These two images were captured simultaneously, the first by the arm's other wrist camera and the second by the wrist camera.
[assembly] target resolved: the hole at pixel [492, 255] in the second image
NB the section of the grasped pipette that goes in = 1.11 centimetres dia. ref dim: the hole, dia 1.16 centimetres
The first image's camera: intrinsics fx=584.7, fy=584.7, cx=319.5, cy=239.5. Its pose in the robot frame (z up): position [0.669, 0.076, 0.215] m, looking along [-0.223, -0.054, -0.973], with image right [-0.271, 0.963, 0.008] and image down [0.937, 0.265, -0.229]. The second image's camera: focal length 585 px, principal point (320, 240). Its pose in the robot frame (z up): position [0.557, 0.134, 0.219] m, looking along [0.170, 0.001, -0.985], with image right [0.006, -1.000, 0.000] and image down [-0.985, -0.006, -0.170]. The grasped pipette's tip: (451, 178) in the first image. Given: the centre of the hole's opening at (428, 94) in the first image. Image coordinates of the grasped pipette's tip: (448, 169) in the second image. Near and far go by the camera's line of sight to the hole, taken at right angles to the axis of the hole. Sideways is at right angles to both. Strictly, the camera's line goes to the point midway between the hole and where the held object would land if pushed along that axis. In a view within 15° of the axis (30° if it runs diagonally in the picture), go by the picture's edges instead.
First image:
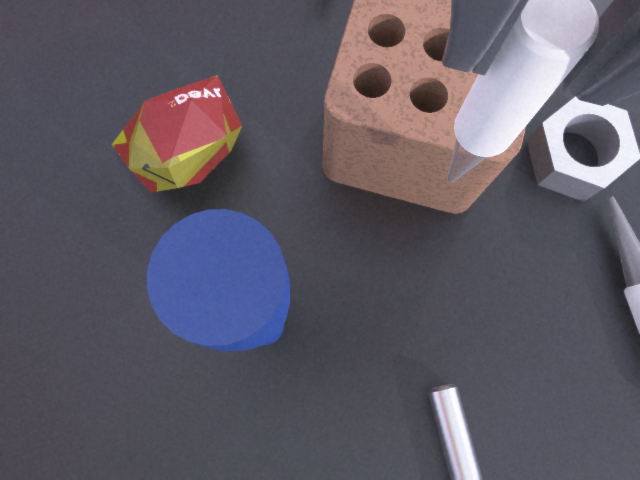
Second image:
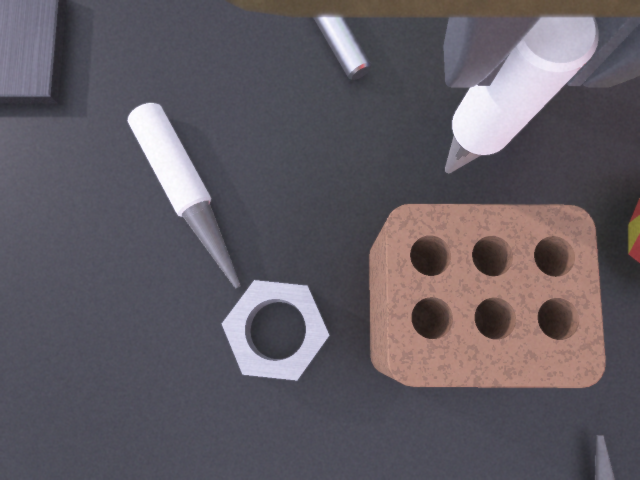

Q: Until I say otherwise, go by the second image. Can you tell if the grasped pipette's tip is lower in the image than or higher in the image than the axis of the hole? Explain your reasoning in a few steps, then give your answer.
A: Tip at (448, 169), hole at (492, 255)
Gap along the axis ≈ 1.7 mm
Pushed straight in, it lands at (447, 171)
Its miss has a component of 84.7 px up in the image
Scale that way ≈ 3.43 px/mm
Offset = 84.7 / 3.43 = 24.7 mm
So: Higher
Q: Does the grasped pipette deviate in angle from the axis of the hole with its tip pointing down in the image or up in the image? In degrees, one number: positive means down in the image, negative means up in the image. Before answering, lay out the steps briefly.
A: Tip at (448, 169)
50 mm back along its center line: (504, 98)
If it were straight, that would be at (502, 98)
The difference has a component of 0.0 px up in the image
At about 4.69 px/mm, that's 0.0 / 4.69 = 0.0 mm
Its rear end leans asin(0.0 / 50) = 0° that way
So: 0
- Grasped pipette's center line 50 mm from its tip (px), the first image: (505, 96)
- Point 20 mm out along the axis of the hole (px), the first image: (443, 59)
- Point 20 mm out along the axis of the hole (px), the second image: (516, 244)
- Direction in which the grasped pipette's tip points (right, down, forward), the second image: [-0.01, 0.17, 0.99]
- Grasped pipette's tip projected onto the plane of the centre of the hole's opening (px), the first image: (449, 180)
